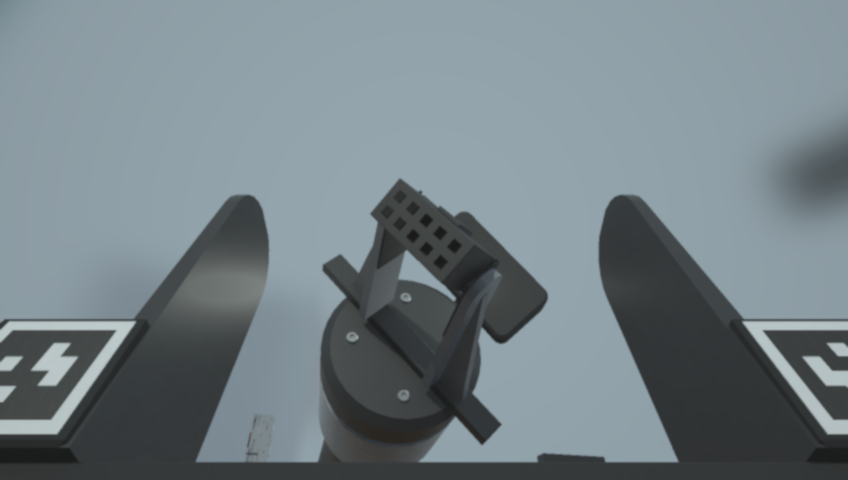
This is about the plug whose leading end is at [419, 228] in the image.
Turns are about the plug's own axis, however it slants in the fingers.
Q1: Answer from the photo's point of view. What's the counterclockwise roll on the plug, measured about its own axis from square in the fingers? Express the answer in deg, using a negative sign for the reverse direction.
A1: 1
